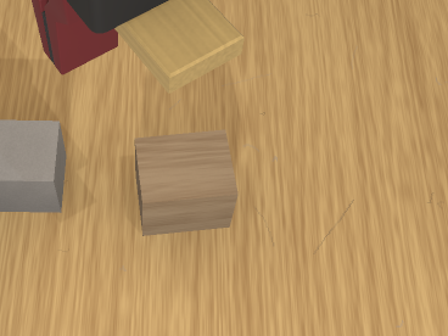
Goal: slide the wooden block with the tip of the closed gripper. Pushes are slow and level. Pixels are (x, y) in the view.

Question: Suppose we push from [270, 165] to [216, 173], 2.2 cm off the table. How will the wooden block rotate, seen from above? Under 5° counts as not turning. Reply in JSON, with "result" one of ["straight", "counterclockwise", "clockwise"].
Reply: {"result": "straight"}
